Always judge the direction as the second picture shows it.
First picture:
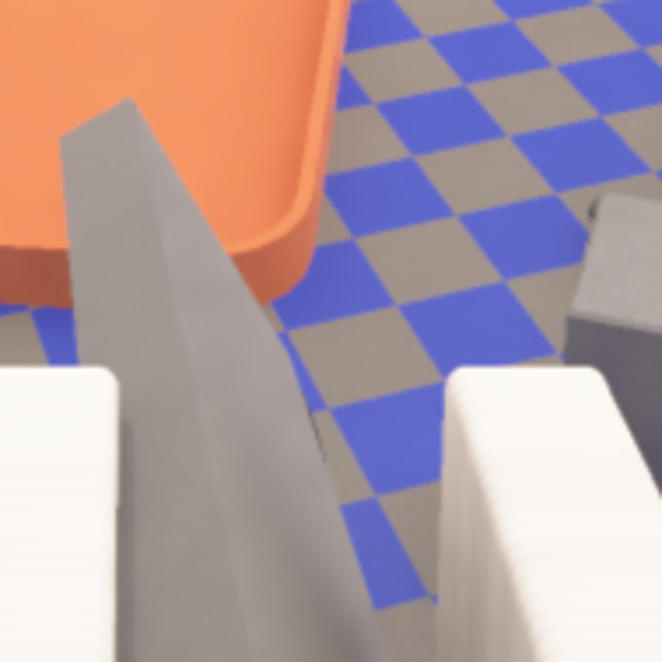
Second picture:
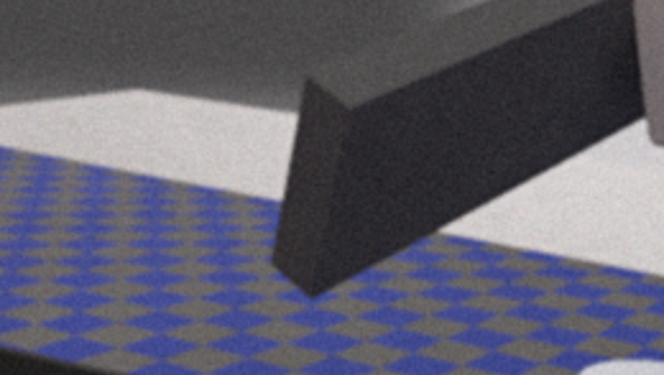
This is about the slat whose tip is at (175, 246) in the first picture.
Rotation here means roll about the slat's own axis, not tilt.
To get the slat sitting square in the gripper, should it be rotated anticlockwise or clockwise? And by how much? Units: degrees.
Anticlockwise, 30°

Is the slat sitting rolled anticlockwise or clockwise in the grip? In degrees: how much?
Clockwise, 30°
